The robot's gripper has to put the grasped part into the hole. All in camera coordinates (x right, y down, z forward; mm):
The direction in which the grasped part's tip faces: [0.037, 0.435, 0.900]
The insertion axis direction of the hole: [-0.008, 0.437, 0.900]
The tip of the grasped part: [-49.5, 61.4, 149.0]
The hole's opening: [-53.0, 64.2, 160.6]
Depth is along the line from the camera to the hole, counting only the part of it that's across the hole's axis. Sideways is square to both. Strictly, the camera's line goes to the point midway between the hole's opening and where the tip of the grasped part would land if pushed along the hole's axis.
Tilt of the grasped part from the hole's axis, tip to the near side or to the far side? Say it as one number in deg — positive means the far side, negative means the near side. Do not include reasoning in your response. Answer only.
-2
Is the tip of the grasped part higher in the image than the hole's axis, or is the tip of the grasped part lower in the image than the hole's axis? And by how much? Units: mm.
1.7 mm lower
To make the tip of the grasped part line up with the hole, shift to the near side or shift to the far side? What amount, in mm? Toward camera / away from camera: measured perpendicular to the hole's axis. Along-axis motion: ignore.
3.8 mm to the far side
